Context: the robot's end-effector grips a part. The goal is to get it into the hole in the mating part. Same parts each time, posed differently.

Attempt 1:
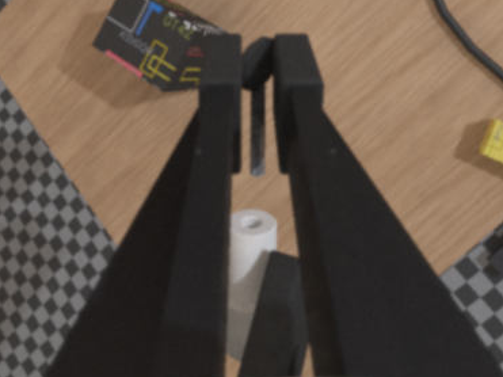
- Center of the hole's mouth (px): (251, 222)
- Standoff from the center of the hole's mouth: 13 mm

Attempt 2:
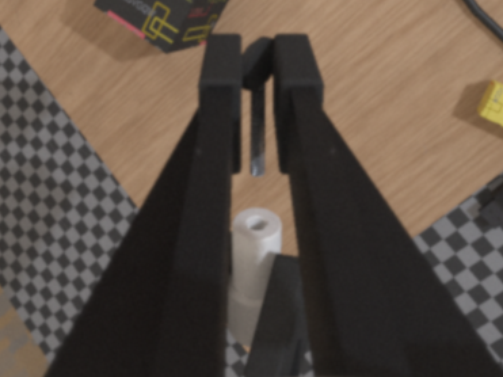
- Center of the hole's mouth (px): (256, 223)
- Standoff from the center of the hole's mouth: 15 mm
